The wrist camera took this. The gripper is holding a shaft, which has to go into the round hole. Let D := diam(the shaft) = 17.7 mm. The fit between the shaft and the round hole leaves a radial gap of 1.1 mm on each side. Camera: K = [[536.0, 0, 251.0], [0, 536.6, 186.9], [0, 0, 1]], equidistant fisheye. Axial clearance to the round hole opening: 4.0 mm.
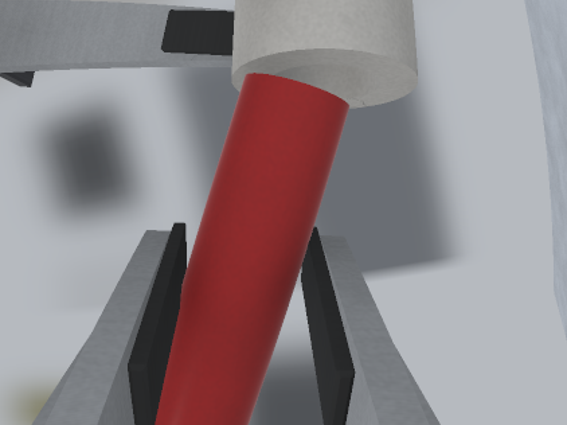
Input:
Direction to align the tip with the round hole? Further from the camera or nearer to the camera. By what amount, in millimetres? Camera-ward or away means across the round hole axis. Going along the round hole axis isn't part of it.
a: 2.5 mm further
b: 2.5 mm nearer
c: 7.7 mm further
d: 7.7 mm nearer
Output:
c
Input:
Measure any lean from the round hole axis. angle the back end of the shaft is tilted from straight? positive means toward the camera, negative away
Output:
-7.0°
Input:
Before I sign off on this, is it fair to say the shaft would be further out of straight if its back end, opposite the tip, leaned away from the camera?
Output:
Yes
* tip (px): [297, 91]
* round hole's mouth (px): [324, 84]
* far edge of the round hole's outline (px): [323, 100]
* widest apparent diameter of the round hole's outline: 111 px
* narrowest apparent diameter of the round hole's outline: 36 px
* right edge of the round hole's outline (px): [380, 84]
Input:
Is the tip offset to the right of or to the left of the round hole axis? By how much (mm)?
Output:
left, 4.7 mm
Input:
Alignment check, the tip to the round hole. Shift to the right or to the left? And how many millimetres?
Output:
right, 4.7 mm
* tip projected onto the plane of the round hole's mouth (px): [297, 68]
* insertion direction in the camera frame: [0.03, -0.99, 0.13]
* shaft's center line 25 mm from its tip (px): [252, 239]
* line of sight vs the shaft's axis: 80.1 deg
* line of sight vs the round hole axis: 71.4 deg
